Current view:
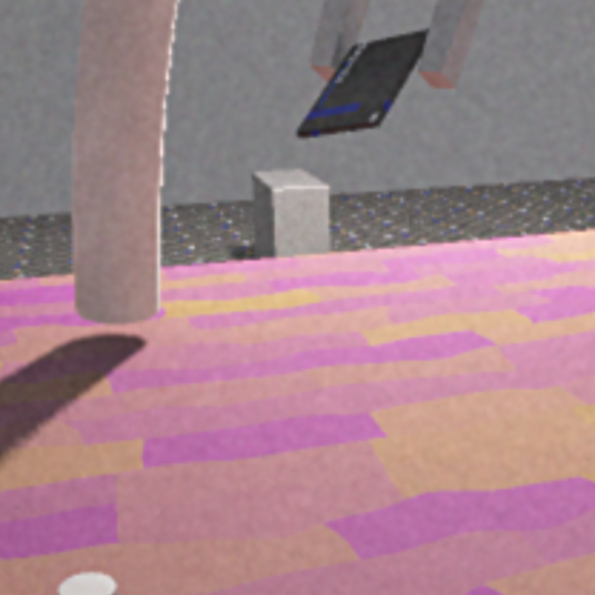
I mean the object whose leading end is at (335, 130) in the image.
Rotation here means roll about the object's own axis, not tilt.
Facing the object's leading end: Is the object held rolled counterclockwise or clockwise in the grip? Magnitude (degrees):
15 degrees counterclockwise
